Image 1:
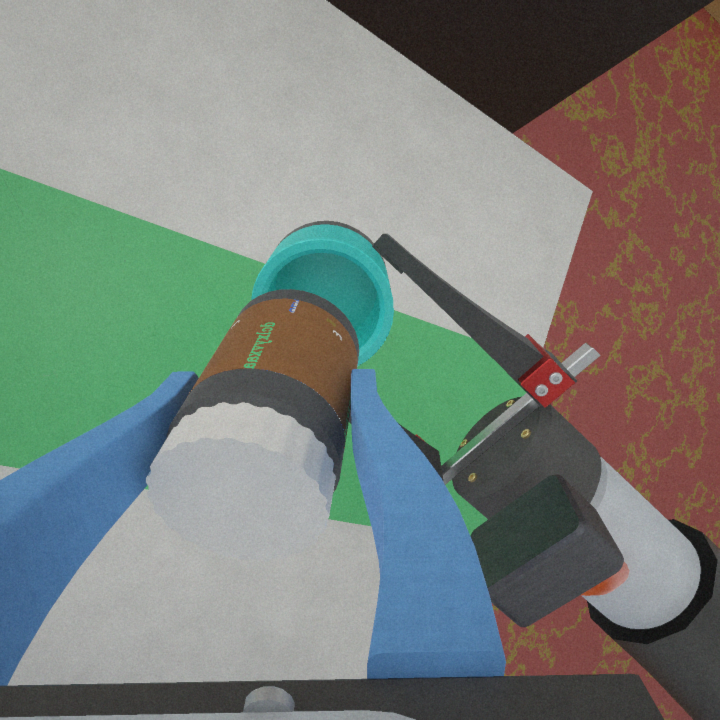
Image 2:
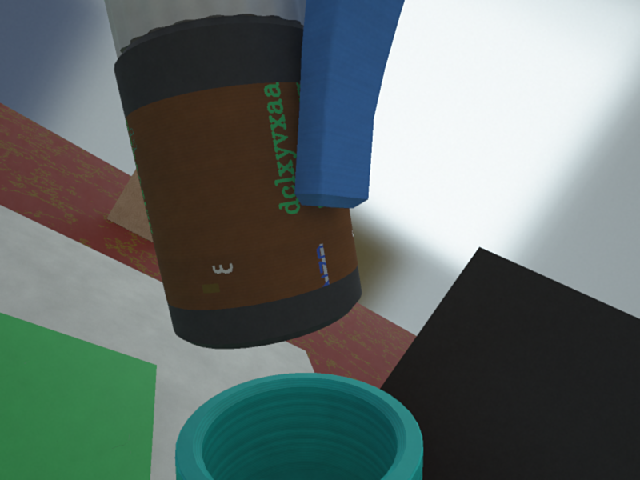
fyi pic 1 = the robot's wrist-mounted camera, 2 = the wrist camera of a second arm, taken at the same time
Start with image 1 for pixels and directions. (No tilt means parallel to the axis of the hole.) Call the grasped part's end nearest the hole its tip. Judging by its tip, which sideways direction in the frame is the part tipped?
Right
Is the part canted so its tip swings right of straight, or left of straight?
Right
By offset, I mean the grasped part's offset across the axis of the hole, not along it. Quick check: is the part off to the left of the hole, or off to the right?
It's off to the left.
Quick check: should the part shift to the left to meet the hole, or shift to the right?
It should shift to the right.
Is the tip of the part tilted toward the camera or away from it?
toward
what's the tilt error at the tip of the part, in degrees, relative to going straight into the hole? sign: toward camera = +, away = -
+9°
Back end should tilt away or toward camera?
toward
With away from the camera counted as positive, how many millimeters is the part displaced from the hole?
4 mm
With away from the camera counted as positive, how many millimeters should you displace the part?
-4 mm
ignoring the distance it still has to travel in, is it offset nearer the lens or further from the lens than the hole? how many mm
further from the lens, 4 mm
